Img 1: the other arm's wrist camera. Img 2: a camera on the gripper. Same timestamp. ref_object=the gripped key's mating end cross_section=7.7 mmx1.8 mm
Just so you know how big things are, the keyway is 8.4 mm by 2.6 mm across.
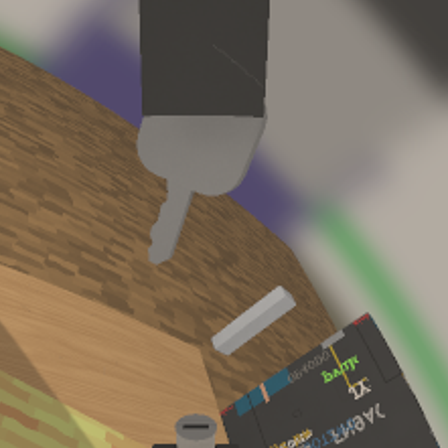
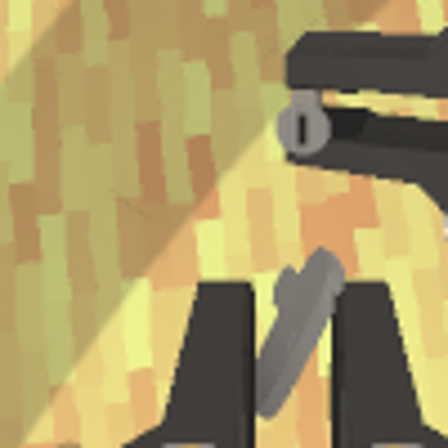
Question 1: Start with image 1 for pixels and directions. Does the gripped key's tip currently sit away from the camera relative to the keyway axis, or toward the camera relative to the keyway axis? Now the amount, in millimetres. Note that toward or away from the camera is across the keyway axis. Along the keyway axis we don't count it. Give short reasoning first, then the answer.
Image 1: leading end at (154, 261), keyway at (195, 426)
Image 2: leading end at (281, 280), keyway at (302, 129)
Let g be the gap along the axis, d the offset away from image 1's camera, and s the offset to the right in image 1
s ≈ -10.7 mm
In image 1 it looks 43.1 mm out along the axis: 0.78 g + 0.62 d + 0.03 s = 43.1
In image 2 it looks 0.8 mm across the axis (right is positive): -0.98 d - 0.19 s = 0.8
Solving: g = 54.7 mm, d = 1.3 mm
So: Away, 1.3 mm
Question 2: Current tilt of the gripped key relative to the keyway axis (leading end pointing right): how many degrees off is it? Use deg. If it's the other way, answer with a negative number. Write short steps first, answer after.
Leading end at (154, 261)
30 mm back along its center line: (189, 155)
If it were straight, that would be at (151, 148)
The difference has a component of 38.0 px right
At about 4.32 px/mm, that's 38.0 / 4.32 = 8.8 mm
Its tail end leans asin(8.8 / 30) = 17° that way, so its leading end points left
So: -17
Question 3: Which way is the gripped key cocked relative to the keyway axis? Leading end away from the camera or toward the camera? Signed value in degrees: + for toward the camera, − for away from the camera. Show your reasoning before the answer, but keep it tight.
If it were straight, the gripped key would be seen about 72° from end-on
It's seen about 64° from end-on
Its tail end leans 72 - 64 = 8° toward the camera, so its leading end points away from the camera
So: -8
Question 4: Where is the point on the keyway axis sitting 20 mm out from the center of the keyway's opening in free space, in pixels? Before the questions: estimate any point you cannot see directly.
(196, 374)
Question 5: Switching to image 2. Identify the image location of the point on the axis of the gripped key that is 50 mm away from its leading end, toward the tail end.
(300, 355)
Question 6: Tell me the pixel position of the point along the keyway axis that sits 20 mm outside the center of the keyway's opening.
(296, 162)
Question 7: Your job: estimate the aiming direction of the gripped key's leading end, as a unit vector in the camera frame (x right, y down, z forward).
[-0.09, -0.26, 0.96]
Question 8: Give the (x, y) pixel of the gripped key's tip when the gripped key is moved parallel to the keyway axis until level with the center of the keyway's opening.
(299, 168)
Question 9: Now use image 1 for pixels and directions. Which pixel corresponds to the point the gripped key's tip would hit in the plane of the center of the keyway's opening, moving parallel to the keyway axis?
(162, 425)
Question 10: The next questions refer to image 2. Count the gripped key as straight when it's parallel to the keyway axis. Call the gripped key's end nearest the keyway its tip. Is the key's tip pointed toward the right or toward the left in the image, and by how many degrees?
Toward the left, 5°
